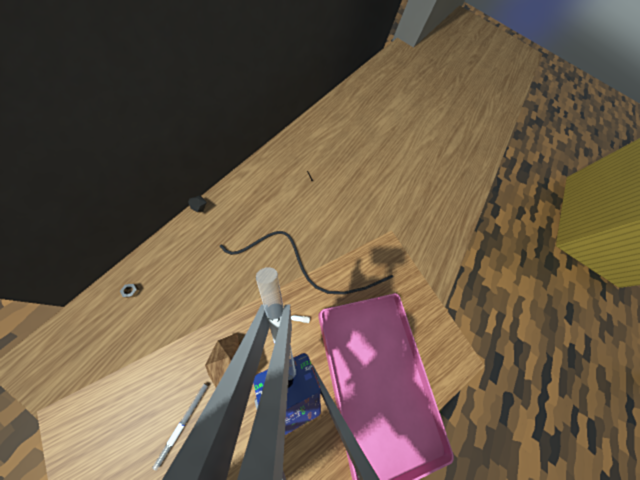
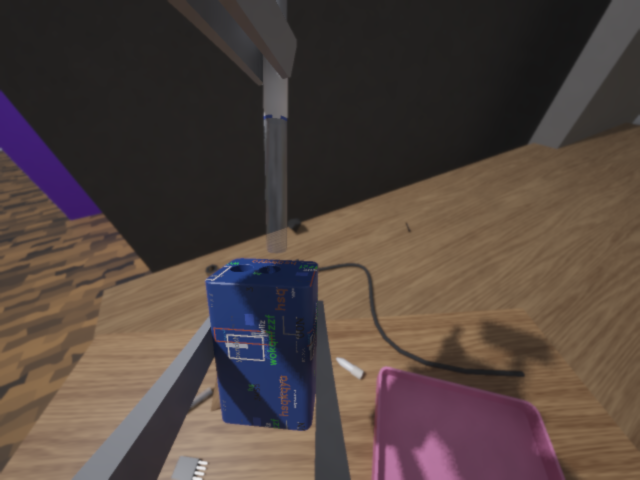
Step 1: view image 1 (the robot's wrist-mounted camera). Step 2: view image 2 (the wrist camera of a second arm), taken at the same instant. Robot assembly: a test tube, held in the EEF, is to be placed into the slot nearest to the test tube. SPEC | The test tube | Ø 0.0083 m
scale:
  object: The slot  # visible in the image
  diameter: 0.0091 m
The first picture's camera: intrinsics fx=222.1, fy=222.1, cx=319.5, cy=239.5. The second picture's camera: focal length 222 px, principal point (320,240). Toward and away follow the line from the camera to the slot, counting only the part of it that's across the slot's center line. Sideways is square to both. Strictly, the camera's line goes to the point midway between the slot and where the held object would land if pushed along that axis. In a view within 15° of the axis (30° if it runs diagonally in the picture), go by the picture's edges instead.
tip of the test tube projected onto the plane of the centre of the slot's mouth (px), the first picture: (290,377)
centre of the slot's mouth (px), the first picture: (286,380)
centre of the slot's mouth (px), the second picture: (269,269)
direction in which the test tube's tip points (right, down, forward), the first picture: [0.00, 0.77, 0.64]
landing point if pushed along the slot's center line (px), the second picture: (277,268)
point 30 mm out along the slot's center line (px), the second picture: (266,197)
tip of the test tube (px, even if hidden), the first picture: (289,373)
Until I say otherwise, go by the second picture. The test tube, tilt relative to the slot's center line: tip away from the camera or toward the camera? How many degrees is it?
toward, 1°
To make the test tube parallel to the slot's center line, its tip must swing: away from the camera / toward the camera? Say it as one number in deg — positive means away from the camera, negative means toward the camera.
1
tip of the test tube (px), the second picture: (276,250)
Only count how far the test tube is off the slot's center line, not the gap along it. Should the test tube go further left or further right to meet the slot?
left
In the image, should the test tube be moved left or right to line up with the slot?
Left
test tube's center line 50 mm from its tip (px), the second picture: (275,119)
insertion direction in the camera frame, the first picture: [0.01, 0.75, 0.66]
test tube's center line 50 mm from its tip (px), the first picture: (281,337)
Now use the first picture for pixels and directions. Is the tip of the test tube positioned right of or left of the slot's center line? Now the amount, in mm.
right, 3.2 mm
